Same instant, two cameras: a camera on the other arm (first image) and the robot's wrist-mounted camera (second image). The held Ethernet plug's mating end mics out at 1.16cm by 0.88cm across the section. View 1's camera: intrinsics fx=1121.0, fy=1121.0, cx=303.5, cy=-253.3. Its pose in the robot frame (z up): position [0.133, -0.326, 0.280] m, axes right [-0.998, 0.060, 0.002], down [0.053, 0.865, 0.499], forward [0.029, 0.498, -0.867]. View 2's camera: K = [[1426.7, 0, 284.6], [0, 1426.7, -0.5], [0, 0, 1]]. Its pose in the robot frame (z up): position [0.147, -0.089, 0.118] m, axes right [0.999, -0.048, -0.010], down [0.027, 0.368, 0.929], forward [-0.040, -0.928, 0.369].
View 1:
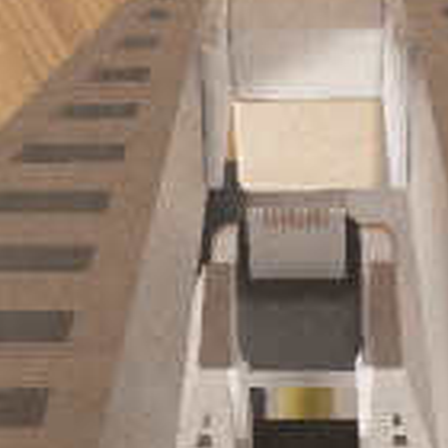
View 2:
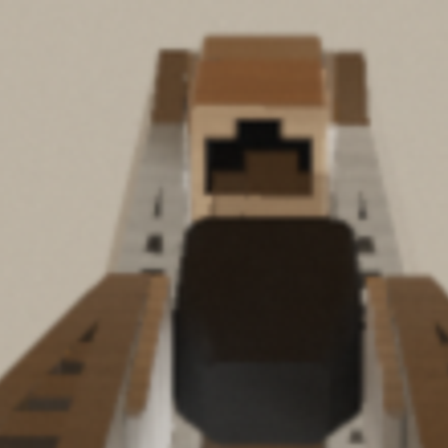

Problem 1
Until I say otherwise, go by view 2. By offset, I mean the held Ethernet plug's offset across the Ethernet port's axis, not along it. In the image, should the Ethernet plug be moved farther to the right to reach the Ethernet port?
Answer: No
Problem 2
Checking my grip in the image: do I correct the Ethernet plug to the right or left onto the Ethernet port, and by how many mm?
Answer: Left, 1.5 mm
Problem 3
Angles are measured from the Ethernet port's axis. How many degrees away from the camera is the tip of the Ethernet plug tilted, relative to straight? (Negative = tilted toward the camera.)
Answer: -3.2°
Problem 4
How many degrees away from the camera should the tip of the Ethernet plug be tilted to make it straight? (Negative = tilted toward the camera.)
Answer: 3.2°
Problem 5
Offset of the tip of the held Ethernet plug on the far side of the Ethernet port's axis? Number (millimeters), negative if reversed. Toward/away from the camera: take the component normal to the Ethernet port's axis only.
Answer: 0.0
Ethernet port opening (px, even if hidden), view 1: (308, 132)
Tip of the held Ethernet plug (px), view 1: (296, 181)
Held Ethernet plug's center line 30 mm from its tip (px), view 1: (300, 320)
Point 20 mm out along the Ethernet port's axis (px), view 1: (310, 228)
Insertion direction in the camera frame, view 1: [-0.01, -0.80, -0.60]
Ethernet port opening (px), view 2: (258, 166)
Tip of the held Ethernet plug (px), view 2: (271, 201)
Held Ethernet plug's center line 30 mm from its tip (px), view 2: (267, 364)
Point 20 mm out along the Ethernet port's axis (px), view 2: (254, 244)
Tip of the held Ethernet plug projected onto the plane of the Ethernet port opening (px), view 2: (272, 167)
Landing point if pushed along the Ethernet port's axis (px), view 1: (294, 133)
